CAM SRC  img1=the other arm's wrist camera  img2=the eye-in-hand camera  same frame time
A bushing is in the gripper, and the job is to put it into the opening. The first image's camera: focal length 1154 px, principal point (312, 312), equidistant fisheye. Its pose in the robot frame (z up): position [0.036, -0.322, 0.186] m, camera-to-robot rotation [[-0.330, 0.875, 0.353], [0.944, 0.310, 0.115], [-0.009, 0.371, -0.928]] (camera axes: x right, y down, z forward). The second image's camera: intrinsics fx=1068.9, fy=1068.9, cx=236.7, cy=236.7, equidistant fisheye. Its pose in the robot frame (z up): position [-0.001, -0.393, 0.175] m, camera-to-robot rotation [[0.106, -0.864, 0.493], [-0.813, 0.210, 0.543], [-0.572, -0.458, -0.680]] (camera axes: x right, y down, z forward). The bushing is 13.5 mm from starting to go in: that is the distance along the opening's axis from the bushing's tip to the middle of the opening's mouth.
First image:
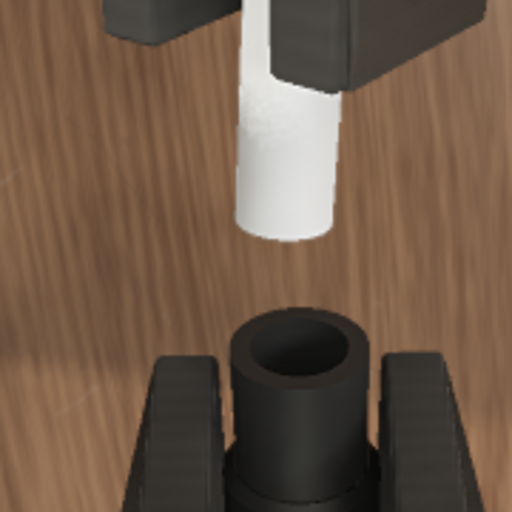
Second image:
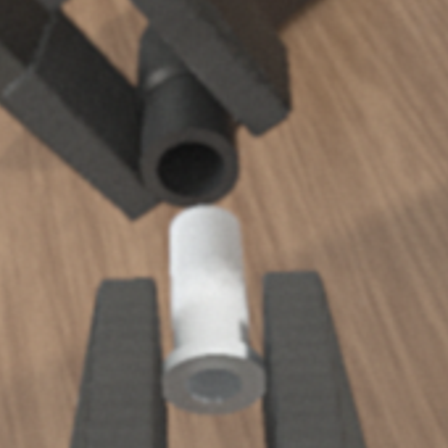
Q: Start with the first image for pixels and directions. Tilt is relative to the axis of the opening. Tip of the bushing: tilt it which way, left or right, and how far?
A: 4° to the right
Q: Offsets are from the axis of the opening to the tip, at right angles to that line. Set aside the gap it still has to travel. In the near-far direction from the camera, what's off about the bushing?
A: It's too far from the camera.
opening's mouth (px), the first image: (299, 346)
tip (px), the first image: (283, 219)
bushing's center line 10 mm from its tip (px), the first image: (289, 116)
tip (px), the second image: (205, 231)
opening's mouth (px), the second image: (191, 170)
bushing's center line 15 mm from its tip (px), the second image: (210, 321)
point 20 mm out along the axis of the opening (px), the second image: (193, 263)
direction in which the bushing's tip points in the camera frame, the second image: [-0.06, -0.72, 0.69]
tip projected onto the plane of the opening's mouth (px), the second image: (203, 170)
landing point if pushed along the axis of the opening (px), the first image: (286, 339)
